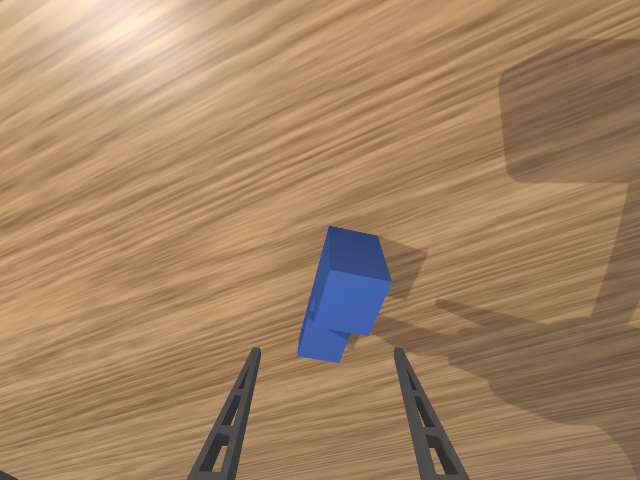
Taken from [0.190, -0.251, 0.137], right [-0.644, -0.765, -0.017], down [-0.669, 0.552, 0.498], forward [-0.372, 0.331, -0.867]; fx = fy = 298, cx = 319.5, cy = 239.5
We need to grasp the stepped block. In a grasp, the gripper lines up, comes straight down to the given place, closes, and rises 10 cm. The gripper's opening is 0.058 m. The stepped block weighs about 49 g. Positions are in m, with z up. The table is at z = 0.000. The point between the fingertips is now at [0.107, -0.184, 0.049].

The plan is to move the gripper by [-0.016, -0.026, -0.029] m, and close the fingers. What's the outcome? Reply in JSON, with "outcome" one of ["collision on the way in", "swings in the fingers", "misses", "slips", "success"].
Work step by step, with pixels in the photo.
Open fingertips: [329, 299] and [443, 299]
Their height above the table: 0.020 m
Way in: a finger hits the stepped block at [324, 322].
Answer: {"outcome": "collision on the way in"}

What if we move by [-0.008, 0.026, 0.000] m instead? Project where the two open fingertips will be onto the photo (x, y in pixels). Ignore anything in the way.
[233, 383] and [355, 384]

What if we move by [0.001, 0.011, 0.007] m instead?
[239, 374] and [375, 374]

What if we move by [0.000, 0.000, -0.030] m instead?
[271, 304] and [382, 304]

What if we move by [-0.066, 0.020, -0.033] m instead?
[323, 377] and [415, 377]

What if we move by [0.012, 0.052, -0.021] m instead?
[184, 348] and [291, 349]

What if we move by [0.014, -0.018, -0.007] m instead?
[270, 301] and [409, 300]
